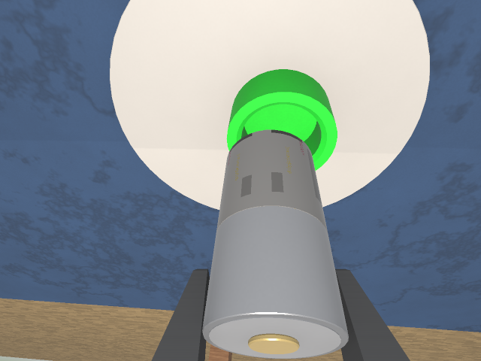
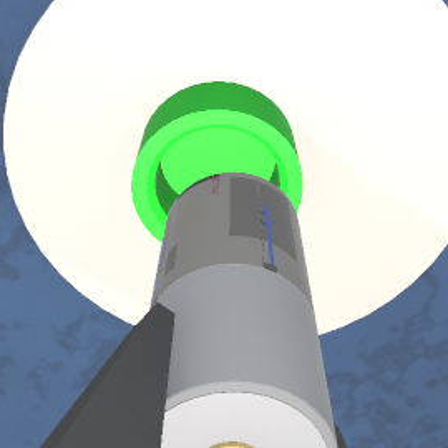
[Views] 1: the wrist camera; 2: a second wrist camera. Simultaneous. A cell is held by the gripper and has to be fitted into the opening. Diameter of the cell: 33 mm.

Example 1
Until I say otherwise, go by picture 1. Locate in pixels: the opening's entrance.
(280, 142)

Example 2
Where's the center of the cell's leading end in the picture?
(269, 164)

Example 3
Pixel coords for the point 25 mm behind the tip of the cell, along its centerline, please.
(270, 216)

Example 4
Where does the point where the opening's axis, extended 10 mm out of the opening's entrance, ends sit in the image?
(281, 157)

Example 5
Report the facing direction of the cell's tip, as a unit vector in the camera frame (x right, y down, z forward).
[0.06, -0.70, 0.71]

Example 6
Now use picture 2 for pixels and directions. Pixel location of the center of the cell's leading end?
(232, 230)

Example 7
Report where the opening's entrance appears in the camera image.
(217, 188)

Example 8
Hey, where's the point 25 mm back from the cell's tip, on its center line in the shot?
(232, 301)

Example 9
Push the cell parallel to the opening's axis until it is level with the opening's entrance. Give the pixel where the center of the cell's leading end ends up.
(231, 198)

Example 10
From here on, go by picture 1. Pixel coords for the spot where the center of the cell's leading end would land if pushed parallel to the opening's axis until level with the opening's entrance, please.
(269, 142)

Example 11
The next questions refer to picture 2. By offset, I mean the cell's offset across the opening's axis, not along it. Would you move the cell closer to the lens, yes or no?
Yes

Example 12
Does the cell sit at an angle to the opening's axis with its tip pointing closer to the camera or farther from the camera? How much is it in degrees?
0.7° farther

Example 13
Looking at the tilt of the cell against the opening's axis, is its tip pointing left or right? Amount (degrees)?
1.0° right
